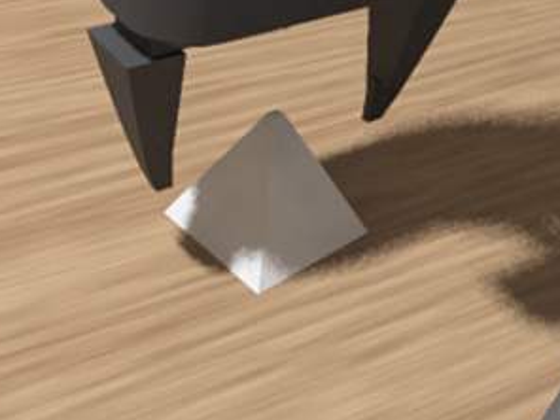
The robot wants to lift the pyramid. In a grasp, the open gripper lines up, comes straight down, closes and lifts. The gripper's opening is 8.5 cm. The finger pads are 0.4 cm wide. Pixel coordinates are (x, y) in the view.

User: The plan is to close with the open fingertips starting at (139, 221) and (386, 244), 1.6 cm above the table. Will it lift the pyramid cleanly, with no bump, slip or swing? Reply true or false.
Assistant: false
